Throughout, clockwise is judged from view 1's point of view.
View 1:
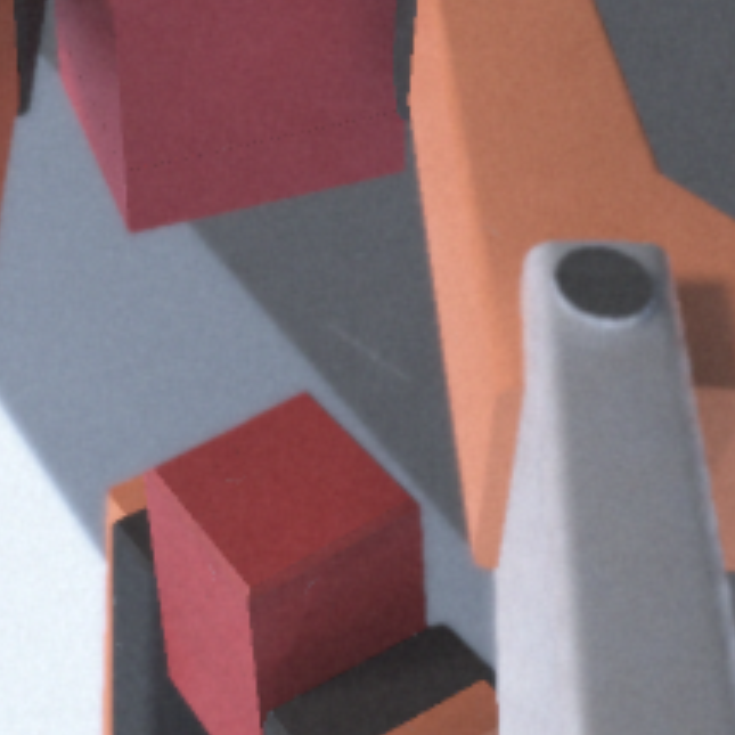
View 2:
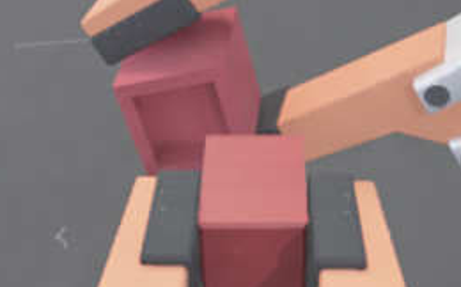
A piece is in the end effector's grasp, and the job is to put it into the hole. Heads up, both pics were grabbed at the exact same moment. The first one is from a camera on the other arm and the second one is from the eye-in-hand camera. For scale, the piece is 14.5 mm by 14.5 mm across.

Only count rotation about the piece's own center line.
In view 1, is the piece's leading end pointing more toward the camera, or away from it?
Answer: Toward
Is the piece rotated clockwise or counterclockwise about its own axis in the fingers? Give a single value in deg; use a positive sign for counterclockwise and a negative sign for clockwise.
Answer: -2
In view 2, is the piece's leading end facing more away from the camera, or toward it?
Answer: Away
